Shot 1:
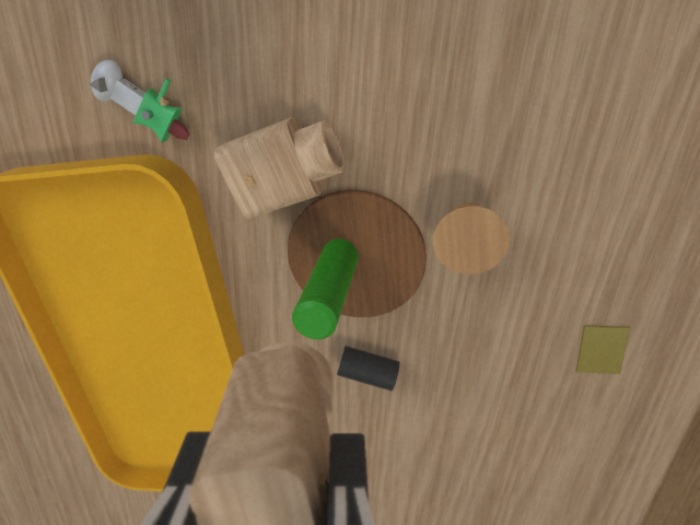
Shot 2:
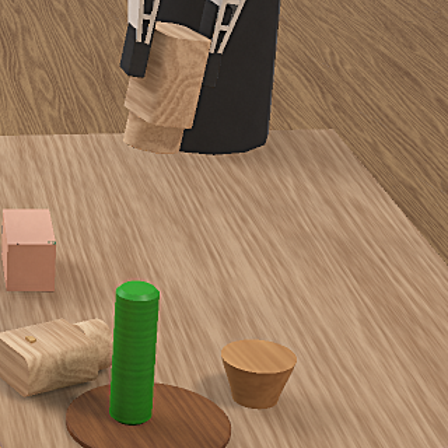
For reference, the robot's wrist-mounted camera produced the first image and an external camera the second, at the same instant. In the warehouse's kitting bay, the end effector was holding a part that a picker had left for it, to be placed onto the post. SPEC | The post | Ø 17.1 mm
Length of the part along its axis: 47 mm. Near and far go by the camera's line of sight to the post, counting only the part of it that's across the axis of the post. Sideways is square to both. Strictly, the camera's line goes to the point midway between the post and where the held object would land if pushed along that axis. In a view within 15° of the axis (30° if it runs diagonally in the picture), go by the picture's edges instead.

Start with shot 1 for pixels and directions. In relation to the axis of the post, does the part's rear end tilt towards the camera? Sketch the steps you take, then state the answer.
If it were straight, the part would be seen about 43° from end-on
It's seen about 36° from end-on
Its rear end leans 43 - 36 = 7° towards the camera, so its leading end points away from the camera
=> Yes
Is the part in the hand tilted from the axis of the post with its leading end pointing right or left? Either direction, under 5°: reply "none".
Left
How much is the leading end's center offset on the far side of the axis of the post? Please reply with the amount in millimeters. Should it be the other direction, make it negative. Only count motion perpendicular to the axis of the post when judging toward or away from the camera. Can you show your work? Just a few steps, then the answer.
Shot 1: leading end at x=289, y=378, post at x=313, y=323
Shot 2: leading end at x=150, y=146, post at x=137, y=287
Let g be the gap along the axis, d the offset away from shot 1's camera, and s the offset to the right in shot 1
s ≈ -0.4 mm
In shot 1 it looks 15.0 mm out along the axis: 0.6 g + 0.8 d = 15.0
In shot 2 it looks 56.4 mm out along the axis: 0.91 g - 0.42 d - 0.04 s = 56.4
Solving: g = 52.5 mm, d = -20.6 mm
=> -20.6
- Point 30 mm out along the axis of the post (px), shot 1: x=291, y=376
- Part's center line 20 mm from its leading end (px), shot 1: x=280, y=433
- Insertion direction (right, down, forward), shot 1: [0.16, -0.45, 0.88]
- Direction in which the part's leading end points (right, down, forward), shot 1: [-0.02, -0.38, 0.92]
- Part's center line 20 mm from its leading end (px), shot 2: x=161, y=97
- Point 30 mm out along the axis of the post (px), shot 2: x=141, y=218
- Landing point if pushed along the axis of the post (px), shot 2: x=143, y=267
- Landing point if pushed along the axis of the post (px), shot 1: x=330, y=278
